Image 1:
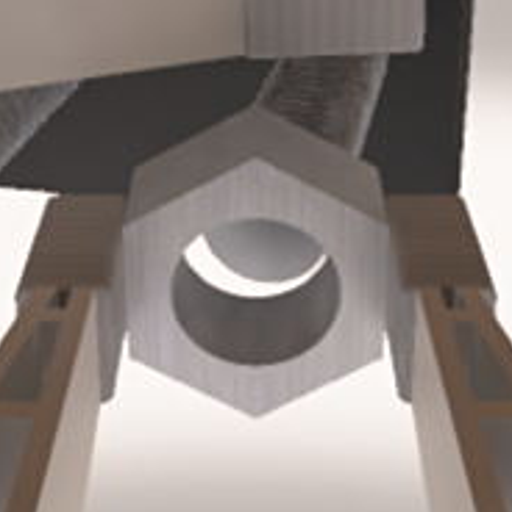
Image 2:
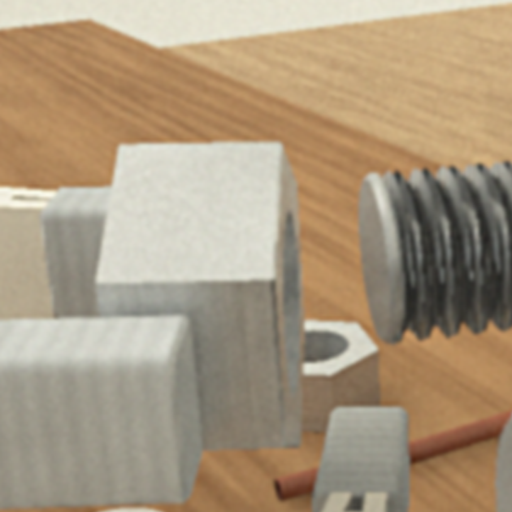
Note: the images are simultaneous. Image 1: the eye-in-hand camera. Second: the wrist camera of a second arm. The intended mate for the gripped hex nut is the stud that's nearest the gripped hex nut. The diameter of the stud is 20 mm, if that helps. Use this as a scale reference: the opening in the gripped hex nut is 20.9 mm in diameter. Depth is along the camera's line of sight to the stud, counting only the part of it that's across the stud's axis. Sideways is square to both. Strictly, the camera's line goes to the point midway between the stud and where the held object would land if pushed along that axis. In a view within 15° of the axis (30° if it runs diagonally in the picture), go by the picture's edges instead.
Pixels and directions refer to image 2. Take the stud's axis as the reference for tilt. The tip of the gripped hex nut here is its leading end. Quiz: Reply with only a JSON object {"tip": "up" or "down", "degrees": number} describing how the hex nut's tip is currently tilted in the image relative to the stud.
{"tip": "down", "degrees": 5}

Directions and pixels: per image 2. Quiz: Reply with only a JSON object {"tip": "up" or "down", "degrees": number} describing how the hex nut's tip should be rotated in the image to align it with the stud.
{"tip": "up", "degrees": 5}

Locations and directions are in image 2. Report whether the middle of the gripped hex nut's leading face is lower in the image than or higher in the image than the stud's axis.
Lower

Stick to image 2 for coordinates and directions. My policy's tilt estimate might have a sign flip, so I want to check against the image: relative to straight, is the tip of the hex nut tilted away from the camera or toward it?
The tip is tilted toward the camera.

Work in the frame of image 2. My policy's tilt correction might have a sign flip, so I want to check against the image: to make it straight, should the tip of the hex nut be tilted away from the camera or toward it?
The tip should be tilted away from the camera.

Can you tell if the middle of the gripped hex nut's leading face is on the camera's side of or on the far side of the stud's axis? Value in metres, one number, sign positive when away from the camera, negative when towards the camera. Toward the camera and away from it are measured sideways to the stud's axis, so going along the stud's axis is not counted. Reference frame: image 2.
0.0023

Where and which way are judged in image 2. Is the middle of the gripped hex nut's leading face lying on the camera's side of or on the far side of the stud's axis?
Far side
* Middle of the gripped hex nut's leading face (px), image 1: (255, 229)
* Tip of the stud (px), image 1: (264, 226)
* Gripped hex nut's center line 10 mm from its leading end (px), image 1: (255, 265)
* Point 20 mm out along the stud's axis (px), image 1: (234, 296)
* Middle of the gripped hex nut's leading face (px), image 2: (292, 303)
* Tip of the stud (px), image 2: (373, 259)
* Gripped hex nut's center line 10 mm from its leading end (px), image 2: (201, 305)
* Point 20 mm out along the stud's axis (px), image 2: (190, 278)
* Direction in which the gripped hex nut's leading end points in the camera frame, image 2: [1.00, -0.02, 0.05]
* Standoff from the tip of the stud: 0.0093 m
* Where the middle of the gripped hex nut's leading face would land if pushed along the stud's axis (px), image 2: (373, 294)
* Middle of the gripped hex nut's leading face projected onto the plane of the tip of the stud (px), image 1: (268, 199)
